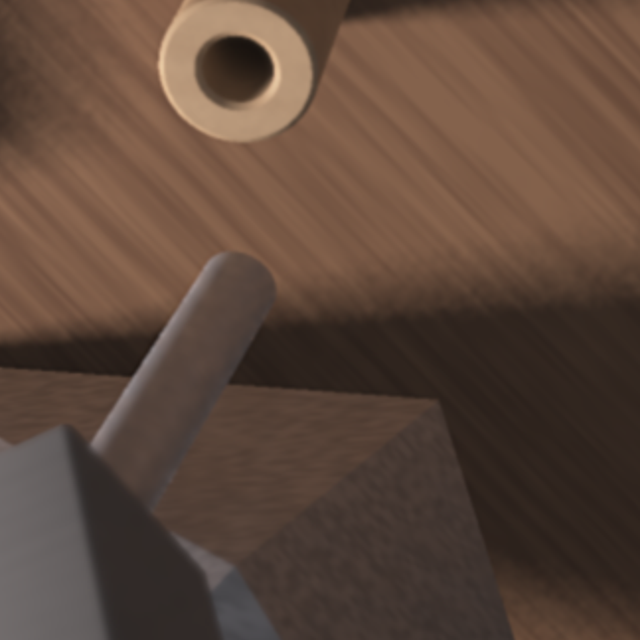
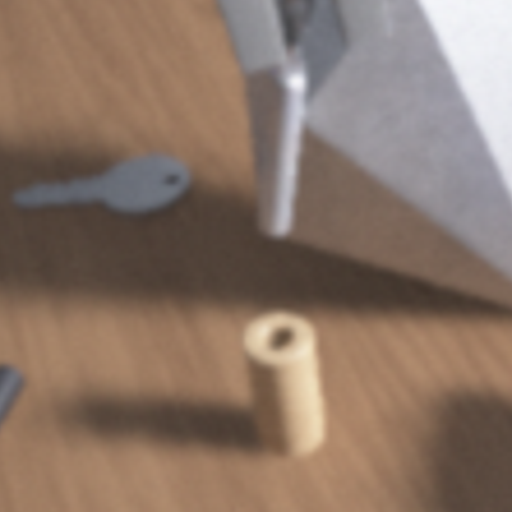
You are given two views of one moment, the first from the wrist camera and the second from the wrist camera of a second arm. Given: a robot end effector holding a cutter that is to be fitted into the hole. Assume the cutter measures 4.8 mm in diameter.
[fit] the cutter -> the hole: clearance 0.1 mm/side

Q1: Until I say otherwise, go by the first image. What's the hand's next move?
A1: Swing the cutter's back end 6° to the right and 8° toward the viewer, pivoting on its leading end. Shift the cutter 5.5 mm to the left and 7.0 mm toward the viewer. Then guide it straight in.
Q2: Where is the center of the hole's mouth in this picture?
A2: [236, 71]
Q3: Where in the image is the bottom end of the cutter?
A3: [242, 280]
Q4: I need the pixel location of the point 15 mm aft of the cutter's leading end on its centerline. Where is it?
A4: [161, 411]
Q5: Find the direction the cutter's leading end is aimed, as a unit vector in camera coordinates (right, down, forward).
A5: [0.46, -0.44, 0.77]
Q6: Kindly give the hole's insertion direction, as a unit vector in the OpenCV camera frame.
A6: [0.33, -0.37, 0.87]
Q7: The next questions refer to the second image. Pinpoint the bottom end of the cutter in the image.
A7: [272, 227]
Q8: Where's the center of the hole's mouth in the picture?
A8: [276, 336]
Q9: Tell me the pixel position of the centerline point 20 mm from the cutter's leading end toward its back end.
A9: [283, 117]
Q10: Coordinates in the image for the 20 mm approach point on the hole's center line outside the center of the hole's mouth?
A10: [262, 237]
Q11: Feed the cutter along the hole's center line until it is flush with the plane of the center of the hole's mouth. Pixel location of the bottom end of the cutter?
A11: [282, 298]
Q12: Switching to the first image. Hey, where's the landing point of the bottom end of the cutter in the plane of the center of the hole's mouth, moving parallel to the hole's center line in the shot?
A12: [277, 185]
